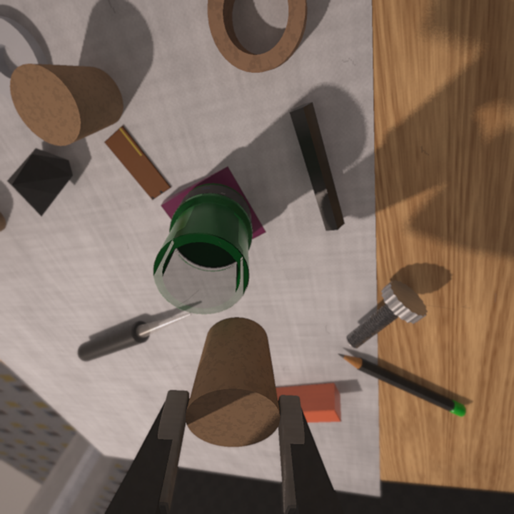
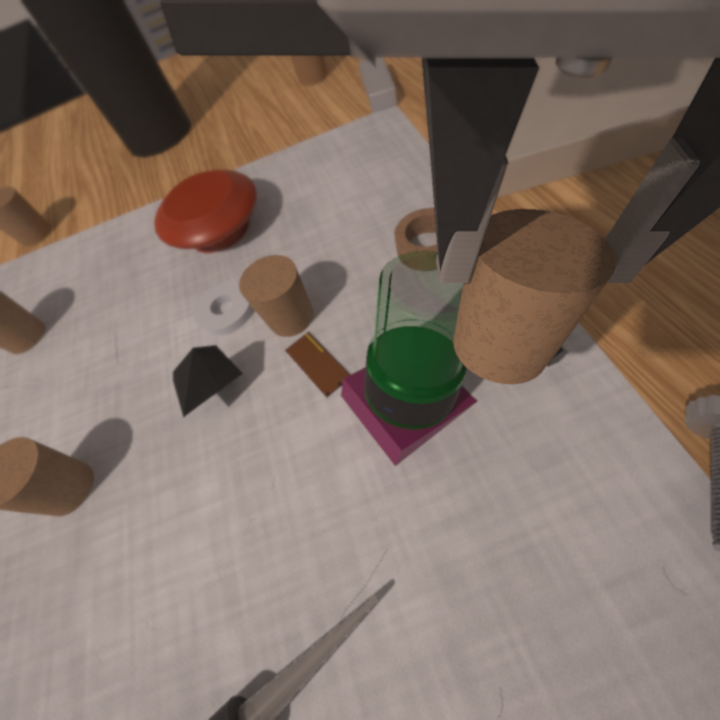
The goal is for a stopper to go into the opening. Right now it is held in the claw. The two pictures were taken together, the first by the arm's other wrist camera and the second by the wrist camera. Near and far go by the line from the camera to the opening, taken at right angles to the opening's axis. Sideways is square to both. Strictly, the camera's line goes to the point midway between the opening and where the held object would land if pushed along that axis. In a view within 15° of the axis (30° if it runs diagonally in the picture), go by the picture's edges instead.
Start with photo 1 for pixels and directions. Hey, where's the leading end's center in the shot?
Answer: (237, 341)

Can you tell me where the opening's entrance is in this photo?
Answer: (201, 277)

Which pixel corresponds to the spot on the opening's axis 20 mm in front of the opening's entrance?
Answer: (193, 311)

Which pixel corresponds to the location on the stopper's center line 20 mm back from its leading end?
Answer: (234, 383)

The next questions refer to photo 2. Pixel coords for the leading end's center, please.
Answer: (499, 346)

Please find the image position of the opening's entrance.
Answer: (432, 282)

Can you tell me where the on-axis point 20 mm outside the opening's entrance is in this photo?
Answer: (444, 228)

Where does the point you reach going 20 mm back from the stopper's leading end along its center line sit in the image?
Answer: (523, 292)

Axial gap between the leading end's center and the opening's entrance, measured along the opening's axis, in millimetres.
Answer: 2 mm

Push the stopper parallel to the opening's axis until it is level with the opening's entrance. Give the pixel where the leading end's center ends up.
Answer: (498, 350)

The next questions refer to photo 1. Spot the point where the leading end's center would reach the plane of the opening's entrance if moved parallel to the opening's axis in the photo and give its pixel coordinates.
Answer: (237, 338)

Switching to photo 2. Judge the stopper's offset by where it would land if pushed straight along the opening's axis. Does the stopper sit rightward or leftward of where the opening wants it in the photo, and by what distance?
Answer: Rightward, 24 mm

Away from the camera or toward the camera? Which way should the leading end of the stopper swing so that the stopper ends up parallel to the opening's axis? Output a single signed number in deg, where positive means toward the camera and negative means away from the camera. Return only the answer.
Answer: 1

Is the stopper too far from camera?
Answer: No

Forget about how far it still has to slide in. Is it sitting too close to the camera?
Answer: Yes
